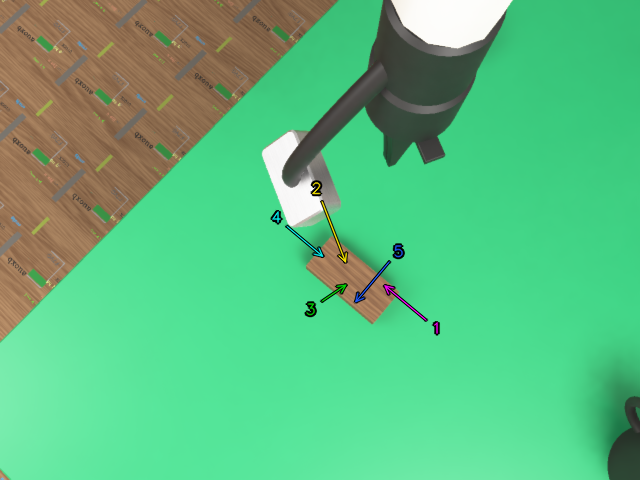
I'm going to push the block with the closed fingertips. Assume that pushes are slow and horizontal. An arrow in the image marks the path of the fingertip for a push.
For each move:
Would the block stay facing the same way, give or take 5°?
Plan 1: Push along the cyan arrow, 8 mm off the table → Yes.
